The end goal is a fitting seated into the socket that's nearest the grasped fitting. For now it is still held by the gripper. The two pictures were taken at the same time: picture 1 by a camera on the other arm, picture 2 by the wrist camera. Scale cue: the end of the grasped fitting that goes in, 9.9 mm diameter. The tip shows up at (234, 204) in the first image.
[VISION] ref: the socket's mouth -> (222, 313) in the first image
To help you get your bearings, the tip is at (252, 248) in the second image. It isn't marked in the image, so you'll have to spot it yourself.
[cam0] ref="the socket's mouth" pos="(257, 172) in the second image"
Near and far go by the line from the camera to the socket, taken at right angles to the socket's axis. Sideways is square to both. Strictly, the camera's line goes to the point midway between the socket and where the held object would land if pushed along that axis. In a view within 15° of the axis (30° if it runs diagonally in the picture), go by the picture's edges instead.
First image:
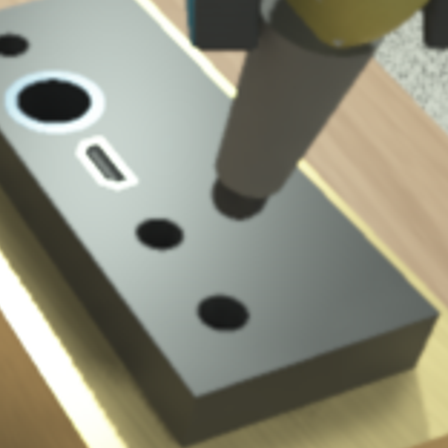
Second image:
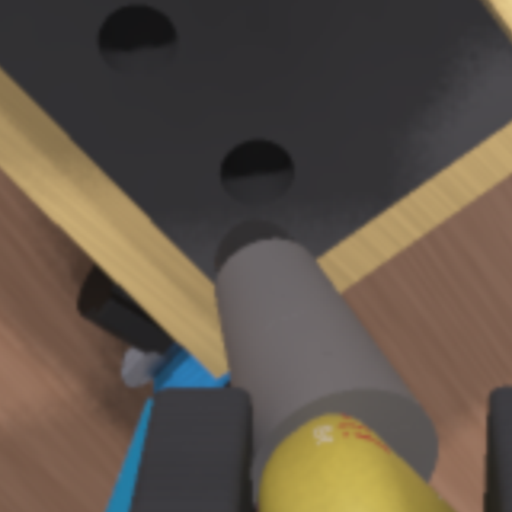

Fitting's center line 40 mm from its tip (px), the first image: (319, 25)
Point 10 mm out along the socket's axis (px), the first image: (232, 277)
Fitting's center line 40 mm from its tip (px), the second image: (341, 456)
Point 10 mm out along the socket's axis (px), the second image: (263, 208)
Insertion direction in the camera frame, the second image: [-0.16, -0.51, 0.85]
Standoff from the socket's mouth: 25 mm
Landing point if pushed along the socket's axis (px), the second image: (237, 153)
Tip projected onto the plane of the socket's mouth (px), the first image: (211, 300)
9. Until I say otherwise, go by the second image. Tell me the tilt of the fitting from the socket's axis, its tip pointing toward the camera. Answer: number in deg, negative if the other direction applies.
+3
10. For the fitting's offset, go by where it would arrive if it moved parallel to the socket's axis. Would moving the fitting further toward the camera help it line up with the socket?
No
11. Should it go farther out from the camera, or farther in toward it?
Farther out from the camera, 3 mm.
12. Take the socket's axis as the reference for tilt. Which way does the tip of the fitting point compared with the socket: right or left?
Left
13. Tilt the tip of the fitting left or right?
Right
